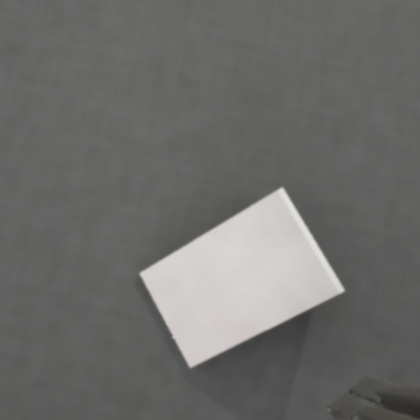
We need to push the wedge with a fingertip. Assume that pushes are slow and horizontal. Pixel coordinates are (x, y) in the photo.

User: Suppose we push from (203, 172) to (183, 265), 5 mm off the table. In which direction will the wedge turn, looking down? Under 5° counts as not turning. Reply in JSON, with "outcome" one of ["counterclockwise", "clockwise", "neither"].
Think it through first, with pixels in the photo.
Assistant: In the photo, it goes mostly down.
The center of mass is at (250, 272).
The push's line passes left of the center of mass.
Pushing down, left of the center of mass, turns it counterclockwise.
Answer: {"outcome": "counterclockwise"}
